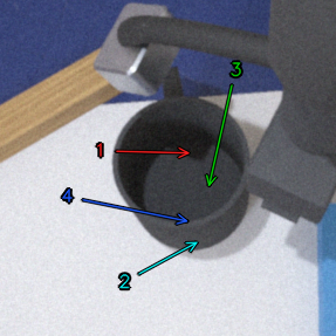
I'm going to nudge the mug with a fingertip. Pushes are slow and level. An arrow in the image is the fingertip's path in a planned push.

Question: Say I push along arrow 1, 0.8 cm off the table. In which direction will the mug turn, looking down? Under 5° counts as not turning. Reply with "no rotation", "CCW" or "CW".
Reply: CW
